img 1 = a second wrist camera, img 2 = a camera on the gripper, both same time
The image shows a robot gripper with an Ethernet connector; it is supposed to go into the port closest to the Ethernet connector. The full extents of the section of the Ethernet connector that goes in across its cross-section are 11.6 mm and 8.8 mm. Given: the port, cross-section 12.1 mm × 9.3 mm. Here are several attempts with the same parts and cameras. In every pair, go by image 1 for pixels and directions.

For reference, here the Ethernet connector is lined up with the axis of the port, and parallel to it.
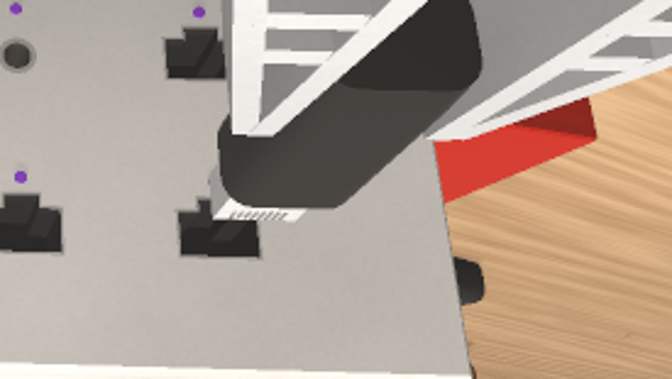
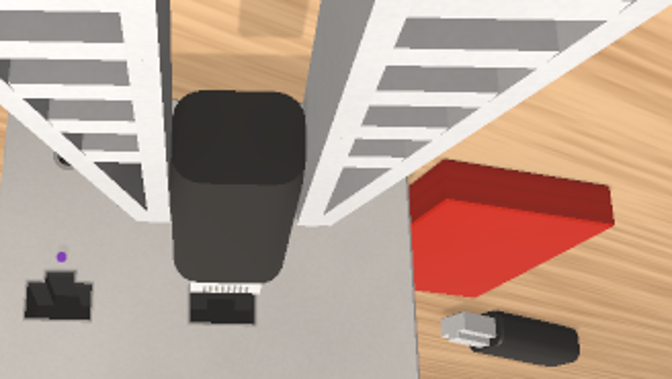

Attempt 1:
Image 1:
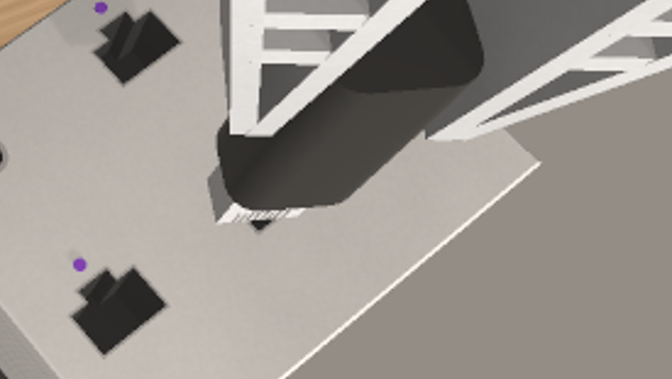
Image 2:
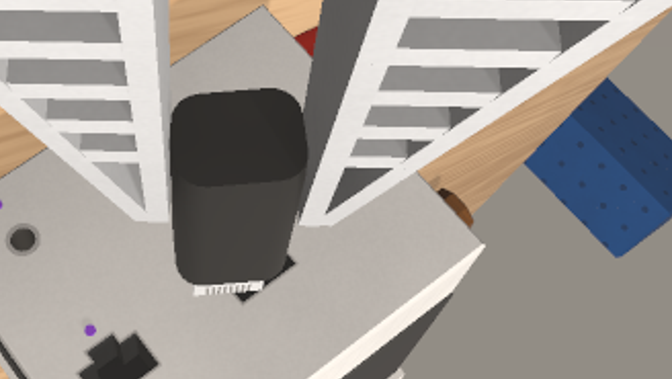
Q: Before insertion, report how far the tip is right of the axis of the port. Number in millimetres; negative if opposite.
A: -5.9

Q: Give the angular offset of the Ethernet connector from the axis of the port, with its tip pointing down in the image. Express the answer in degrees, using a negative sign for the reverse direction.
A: 0

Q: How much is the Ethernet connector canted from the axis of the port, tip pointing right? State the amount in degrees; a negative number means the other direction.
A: 0
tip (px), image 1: (251, 198)

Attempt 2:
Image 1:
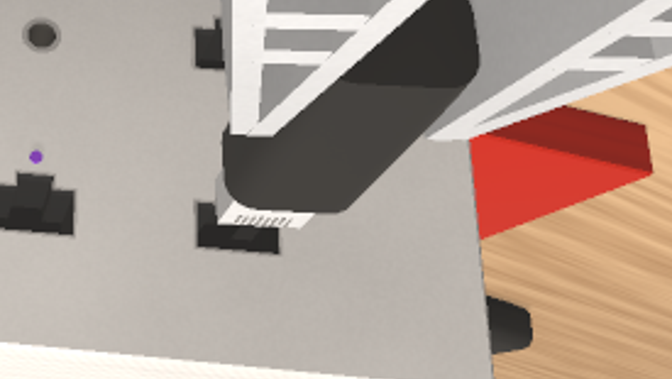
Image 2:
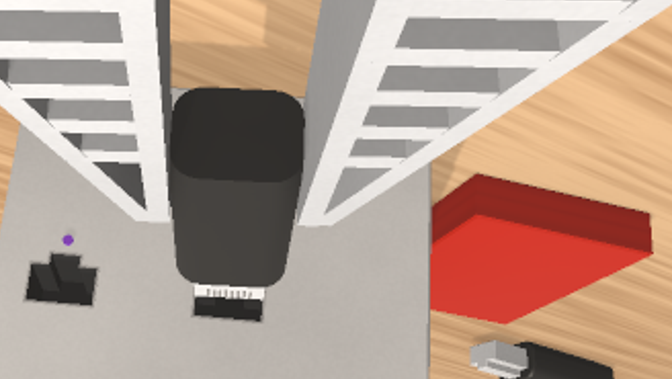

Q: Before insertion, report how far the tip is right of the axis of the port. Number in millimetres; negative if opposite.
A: 0.0

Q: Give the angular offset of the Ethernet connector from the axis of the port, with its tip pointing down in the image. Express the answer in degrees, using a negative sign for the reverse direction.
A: 0

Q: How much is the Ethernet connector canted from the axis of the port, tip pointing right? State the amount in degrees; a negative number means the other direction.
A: 0
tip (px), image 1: (257, 204)

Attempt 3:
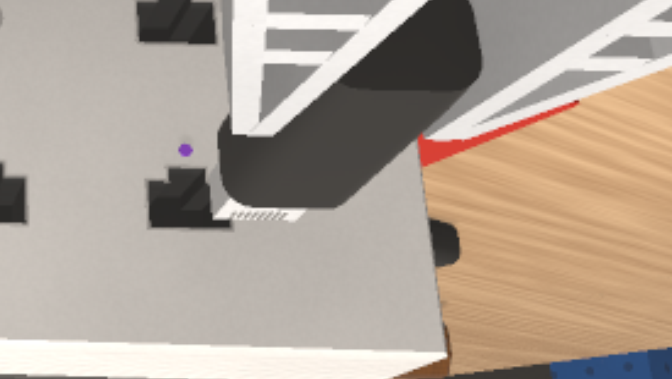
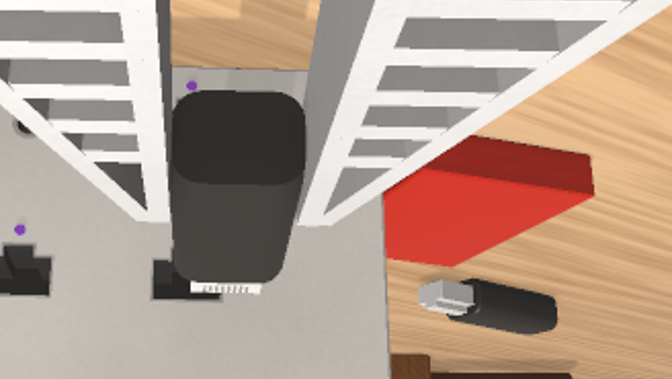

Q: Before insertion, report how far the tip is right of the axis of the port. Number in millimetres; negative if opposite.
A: +6.4

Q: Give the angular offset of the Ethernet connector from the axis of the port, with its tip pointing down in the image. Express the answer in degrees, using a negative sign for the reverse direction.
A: +2

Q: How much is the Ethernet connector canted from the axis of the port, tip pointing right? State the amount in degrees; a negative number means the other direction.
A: +1
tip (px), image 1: (250, 198)

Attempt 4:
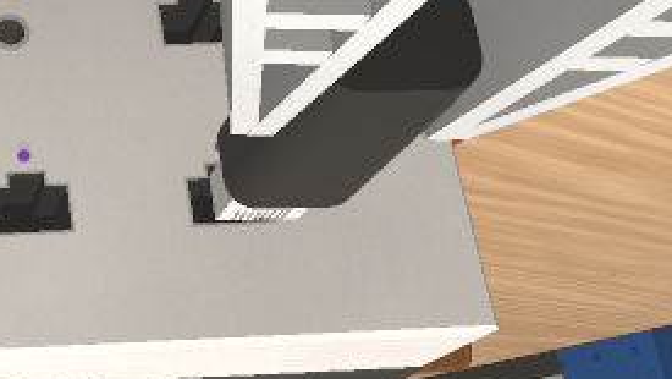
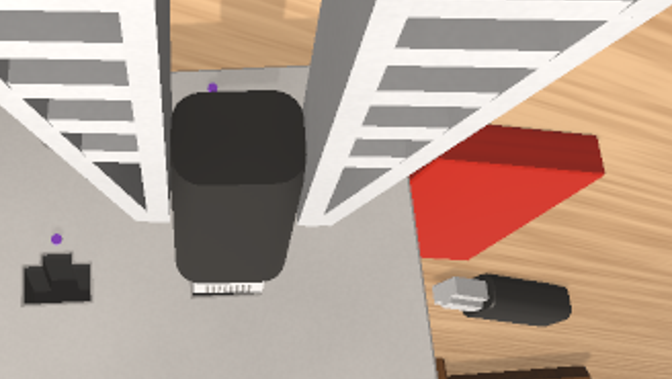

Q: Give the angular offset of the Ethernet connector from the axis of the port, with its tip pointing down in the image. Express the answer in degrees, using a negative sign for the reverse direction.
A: 0

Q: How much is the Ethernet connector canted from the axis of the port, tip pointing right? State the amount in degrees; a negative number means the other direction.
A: 0
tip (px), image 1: (252, 197)
